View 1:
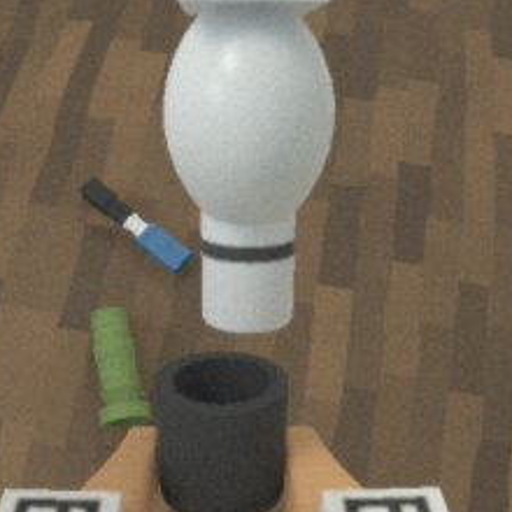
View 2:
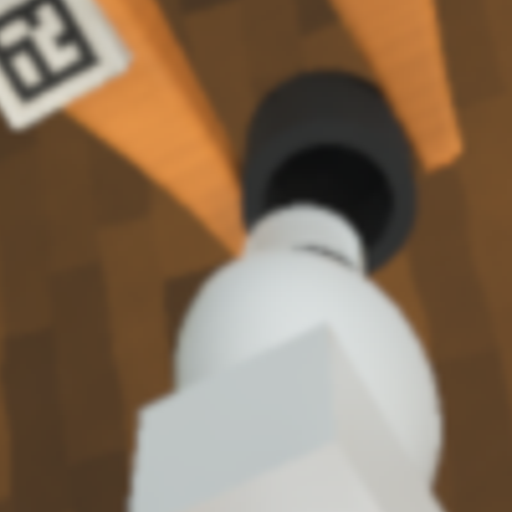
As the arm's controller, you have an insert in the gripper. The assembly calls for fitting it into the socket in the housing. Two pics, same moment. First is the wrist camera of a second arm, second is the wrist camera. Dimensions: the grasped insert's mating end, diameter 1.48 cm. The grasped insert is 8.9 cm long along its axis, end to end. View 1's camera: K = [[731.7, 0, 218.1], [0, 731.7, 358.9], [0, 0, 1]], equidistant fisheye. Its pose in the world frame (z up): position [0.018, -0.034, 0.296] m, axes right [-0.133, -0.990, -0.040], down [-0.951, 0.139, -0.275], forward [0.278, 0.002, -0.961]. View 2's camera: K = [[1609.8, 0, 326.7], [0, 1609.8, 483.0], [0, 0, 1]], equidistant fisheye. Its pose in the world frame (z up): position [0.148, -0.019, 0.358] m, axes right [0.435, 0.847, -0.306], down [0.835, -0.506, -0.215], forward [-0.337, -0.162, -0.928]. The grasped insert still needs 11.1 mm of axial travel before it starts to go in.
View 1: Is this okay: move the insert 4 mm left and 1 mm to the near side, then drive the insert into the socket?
Not yet. Swing the insert's tail end 3° to the near side, pivoting on its tip. Then make that move, and slide it straight in.
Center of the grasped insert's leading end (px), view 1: (247, 317)
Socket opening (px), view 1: (221, 379)
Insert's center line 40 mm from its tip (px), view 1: (248, 70)
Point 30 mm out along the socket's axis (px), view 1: (220, 207)
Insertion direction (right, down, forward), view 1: [0.01, 0.90, 0.44]
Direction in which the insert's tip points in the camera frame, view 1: [0.00, 0.92, 0.39]
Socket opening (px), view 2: (328, 204)
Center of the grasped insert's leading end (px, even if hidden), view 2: (302, 259)
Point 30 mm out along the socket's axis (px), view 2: (331, 303)
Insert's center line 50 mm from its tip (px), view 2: (313, 490)
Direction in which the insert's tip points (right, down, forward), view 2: [-0.04, -0.57, 0.82]
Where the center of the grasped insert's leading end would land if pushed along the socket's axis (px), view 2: (302, 224)
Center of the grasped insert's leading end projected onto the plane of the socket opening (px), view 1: (246, 377)
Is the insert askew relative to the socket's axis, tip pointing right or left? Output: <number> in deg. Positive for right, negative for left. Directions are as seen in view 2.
-1
